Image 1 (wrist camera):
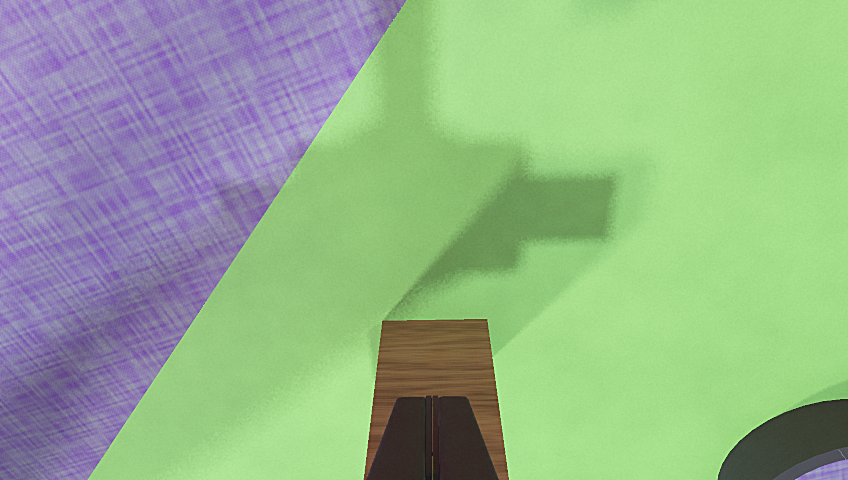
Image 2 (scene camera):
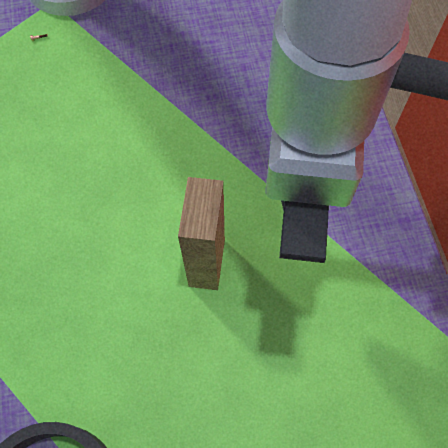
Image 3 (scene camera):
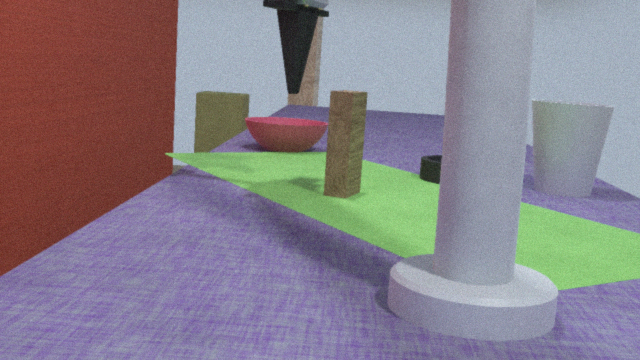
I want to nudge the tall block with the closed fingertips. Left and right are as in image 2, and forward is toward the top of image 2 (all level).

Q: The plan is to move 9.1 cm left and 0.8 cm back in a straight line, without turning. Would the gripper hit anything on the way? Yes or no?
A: Yes
